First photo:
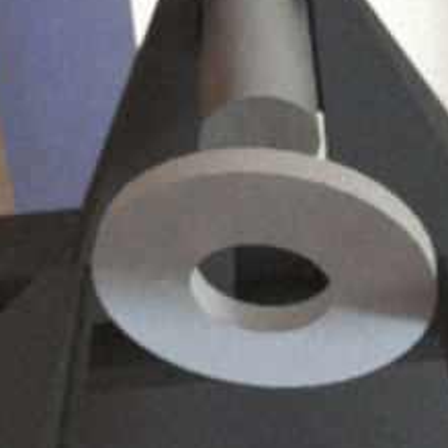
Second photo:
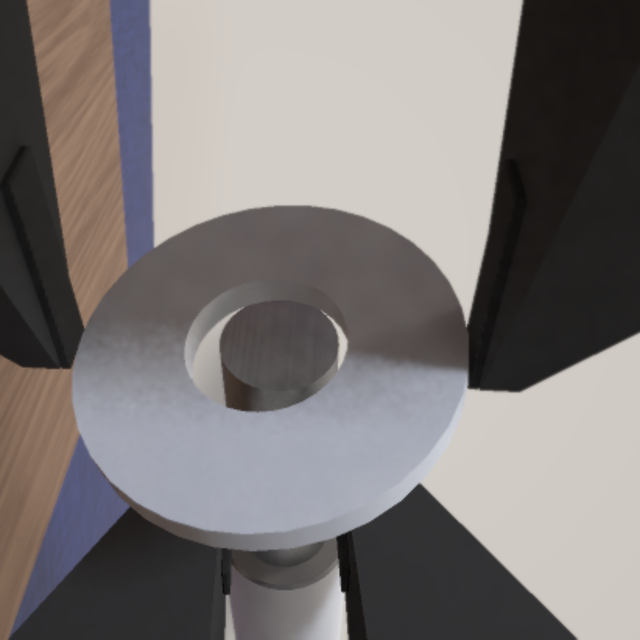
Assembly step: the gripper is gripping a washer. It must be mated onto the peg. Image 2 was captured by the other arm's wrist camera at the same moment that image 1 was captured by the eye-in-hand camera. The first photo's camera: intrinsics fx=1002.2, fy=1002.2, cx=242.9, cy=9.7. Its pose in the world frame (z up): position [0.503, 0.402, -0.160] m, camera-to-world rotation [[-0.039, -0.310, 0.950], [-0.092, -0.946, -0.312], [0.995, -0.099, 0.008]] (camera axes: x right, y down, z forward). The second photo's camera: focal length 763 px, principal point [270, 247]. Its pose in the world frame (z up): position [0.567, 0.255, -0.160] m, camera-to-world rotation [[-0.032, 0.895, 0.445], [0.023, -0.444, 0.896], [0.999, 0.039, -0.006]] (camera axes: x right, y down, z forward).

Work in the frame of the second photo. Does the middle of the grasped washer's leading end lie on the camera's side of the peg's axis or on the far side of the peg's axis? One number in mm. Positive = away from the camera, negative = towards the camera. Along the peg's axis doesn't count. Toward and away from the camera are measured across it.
-11.8
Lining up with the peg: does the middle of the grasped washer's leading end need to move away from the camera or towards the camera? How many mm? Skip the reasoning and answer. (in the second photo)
11.8 mm away
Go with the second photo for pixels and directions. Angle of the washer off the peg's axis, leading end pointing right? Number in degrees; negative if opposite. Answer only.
7.0
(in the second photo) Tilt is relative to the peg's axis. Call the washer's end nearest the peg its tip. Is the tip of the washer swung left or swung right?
It's swung right.
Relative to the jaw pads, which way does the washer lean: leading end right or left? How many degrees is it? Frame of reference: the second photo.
6.7° right
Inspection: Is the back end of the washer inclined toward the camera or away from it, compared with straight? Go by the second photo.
The back end is inclined 2.3° toward the camera.
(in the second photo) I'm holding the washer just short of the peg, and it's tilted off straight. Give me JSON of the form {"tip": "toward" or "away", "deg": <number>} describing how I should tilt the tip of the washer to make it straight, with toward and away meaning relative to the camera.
{"tip": "toward", "deg": 2.3}
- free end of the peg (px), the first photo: [259, 142]
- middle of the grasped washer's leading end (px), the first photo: [264, 264]
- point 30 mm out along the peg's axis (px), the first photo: [267, 329]
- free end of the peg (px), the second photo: [279, 342]
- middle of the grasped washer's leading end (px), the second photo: [270, 361]
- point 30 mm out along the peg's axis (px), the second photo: [274, 166]
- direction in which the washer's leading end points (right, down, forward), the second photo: [0.15, 0.69, 0.71]
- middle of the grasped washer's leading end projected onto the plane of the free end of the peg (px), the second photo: [272, 415]
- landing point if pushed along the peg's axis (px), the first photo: [262, 205]
